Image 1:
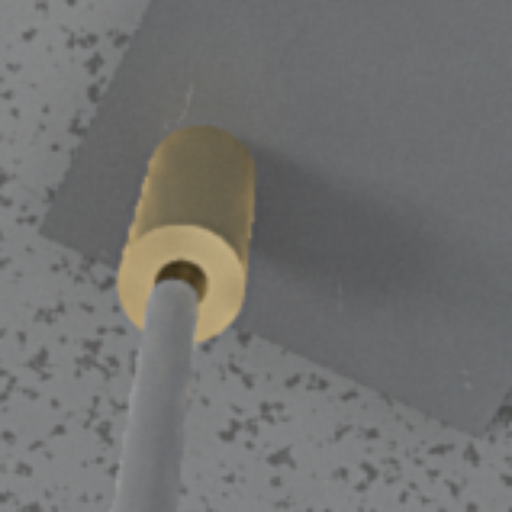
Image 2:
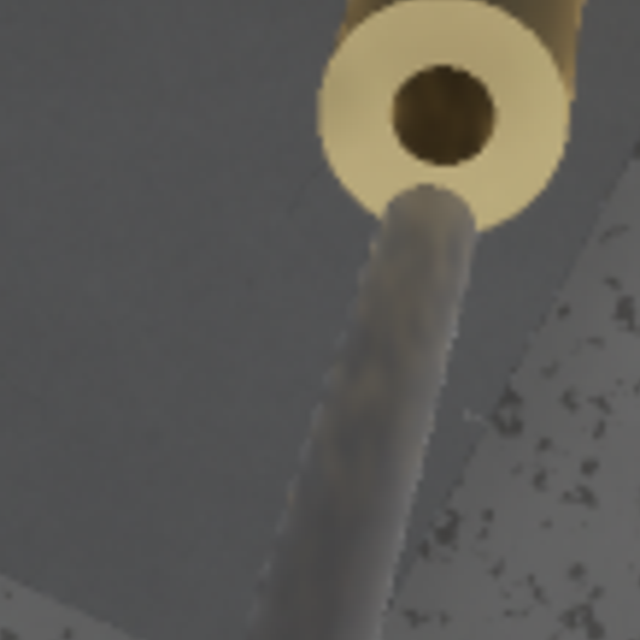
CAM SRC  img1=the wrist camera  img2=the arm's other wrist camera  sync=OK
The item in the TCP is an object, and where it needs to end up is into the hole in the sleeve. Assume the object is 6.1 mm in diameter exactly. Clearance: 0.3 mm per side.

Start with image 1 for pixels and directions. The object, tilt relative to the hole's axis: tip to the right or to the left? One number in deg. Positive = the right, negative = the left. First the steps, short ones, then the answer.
Tip at (173, 303)
30 mm back along its center line: (157, 416)
If it were straight, that would be at (151, 408)
The difference has a component of 6.9 px to the right
At about 9.7 px/mm, that's 6.9 / 9.7 = 0.7 mm
Its back end leans asin(0.7 / 30) = 1° that way, so its tip points to the left
=> -1
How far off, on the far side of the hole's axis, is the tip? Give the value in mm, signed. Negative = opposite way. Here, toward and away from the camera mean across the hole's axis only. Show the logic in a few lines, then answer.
Image 1: tip at (173, 303), hole at (181, 284)
Image 2: tip at (427, 232), hole at (443, 116)
Let g be the gap along the axis, d the offset away from image 1's camera, and s the offset to the right in image 1
s ≈ -0.6 mm
In image 1 it looks 2.3 mm out along the axis: 0.36 g + 0.93 d = 2.3
In image 2 it looks 7.0 mm out along the axis: 0.33 g - 0.94 d + 0.01 s = 7.0
Solving: g = 13.4 mm, d = -2.7 mm
=> -2.7
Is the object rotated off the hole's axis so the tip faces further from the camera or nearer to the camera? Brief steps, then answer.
Tip at (173, 303)
30 mm back along its center line: (157, 416)
If it were straight, that would be at (151, 408)
The difference has a component of 7.0 px further from the camera
At about 8.86 px/mm, that's 7.0 / 8.86 = 0.8 mm
Its back end leans asin(0.8 / 30) = 2° that way, so its tip points nearer to the camera
=> Nearer
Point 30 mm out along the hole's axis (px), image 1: (162, 381)
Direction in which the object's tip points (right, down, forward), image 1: [-0.03, -0.32, 0.95]
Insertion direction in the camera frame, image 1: [-0.02, -0.29, 0.96]
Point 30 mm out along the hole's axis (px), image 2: (404, 292)
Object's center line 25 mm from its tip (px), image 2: (383, 385)
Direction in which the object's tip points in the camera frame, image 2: [0.03, -0.21, 0.98]
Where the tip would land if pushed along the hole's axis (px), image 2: (443, 157)
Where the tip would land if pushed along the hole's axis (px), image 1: (180, 264)
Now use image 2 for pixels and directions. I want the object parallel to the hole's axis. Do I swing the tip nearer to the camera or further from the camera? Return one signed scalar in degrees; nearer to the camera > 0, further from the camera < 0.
2
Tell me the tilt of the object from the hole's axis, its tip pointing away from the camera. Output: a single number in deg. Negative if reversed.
2
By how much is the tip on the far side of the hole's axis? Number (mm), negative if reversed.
2.7
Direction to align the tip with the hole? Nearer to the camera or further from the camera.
Nearer
